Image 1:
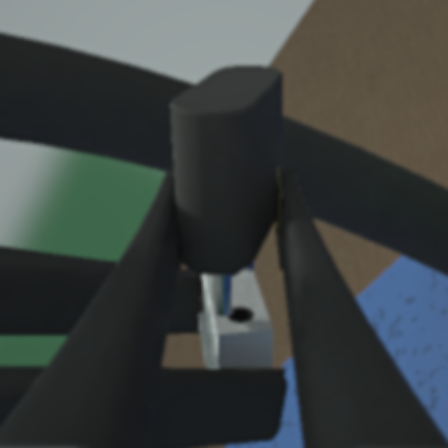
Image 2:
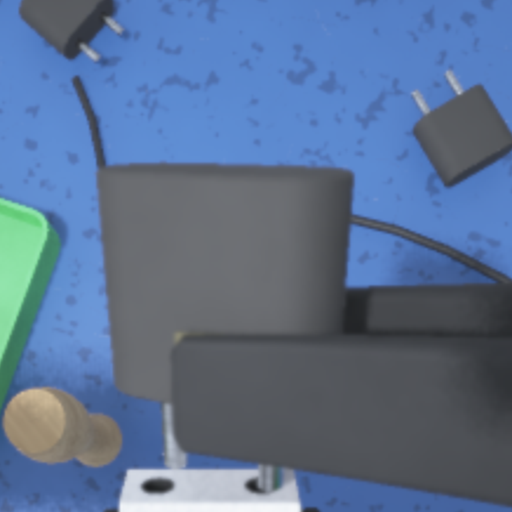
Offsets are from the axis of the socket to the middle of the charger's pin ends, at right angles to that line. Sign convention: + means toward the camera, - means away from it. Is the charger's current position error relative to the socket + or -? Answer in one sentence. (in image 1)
The error is +.
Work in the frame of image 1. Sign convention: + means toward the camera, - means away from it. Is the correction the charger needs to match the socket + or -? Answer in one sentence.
The correction is -.
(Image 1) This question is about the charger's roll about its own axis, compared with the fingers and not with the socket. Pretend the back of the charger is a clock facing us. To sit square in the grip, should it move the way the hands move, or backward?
It should move backward, 17°.
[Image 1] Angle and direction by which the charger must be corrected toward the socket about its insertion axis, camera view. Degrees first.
26° counterclockwise
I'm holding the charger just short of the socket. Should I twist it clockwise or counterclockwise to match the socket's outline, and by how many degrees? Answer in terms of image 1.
Counterclockwise, 26 degrees.
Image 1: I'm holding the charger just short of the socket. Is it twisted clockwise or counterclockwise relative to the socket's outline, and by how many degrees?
Clockwise, 26 degrees.
